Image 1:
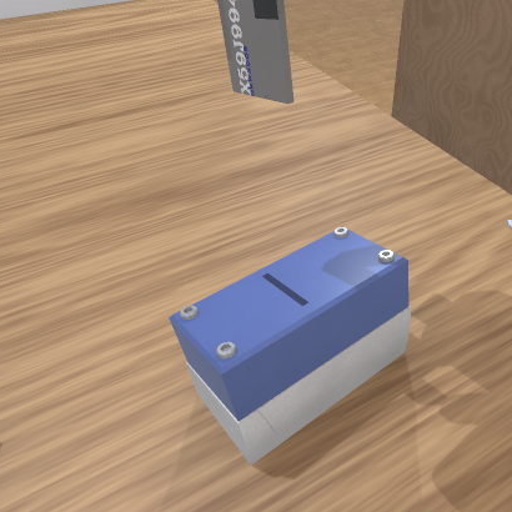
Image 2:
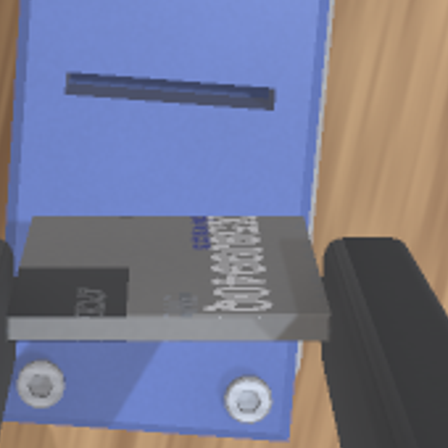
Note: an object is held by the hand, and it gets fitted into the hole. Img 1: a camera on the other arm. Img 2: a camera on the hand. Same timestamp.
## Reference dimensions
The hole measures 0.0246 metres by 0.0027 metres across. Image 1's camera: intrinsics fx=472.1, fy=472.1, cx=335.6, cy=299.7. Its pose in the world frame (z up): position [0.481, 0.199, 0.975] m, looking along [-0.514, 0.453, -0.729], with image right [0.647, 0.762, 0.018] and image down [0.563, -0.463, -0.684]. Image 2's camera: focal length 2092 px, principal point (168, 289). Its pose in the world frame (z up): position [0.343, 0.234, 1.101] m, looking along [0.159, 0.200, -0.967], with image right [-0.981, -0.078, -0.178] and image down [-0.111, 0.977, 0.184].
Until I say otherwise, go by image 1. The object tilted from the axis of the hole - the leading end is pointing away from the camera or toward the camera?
Toward

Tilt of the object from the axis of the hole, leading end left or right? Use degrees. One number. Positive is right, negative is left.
-3

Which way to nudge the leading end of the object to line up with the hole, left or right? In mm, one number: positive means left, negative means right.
+4.9

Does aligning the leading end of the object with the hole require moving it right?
No

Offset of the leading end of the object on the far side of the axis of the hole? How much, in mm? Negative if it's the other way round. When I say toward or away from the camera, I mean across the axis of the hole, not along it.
+2.4

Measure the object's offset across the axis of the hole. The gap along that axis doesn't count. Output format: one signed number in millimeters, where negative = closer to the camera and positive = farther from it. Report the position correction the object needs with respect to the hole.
-2.4

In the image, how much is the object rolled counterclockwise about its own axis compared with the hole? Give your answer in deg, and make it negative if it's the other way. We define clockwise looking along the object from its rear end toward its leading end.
+4

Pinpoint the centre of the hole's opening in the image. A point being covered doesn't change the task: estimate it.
(284, 288)

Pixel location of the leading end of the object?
(262, 96)

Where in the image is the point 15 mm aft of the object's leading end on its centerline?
(253, 32)

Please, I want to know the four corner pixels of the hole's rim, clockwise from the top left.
(261, 276), (267, 272), (309, 302), (302, 306)

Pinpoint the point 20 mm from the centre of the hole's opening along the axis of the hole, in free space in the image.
(273, 238)

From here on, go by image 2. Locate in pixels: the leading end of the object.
(168, 227)

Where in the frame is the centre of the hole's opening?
(170, 91)

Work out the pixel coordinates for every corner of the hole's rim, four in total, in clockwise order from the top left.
(66, 71), (276, 88), (274, 110), (64, 94)

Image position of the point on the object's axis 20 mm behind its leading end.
(168, 286)

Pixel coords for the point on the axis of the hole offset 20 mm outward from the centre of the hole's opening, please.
(171, 111)

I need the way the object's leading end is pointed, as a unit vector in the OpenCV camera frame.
[0.00, -0.26, 0.96]

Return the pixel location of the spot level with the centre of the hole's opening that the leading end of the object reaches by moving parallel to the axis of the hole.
(164, 137)

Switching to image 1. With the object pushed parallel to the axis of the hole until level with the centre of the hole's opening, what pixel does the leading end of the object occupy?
(297, 281)
